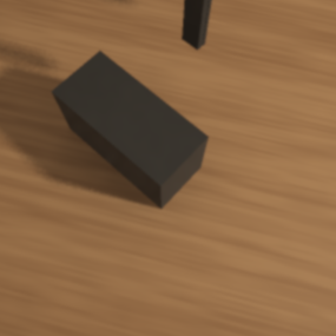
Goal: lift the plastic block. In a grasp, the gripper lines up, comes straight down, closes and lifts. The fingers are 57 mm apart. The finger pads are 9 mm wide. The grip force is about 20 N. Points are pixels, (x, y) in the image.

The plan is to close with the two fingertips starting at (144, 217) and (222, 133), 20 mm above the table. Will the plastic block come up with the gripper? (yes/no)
yes
